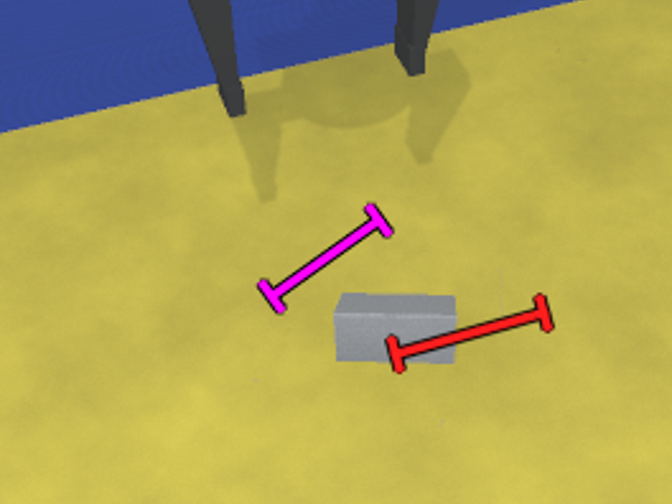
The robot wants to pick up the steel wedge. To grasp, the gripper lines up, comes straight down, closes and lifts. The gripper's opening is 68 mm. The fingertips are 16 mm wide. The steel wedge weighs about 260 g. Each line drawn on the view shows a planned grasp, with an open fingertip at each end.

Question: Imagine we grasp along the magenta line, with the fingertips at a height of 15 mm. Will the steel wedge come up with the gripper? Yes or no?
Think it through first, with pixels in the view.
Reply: Open fingertips: (271, 296) and (378, 220)
Way in: clear.
Between the pads: nothing. They close 16 mm to the side of it.
Answer: No
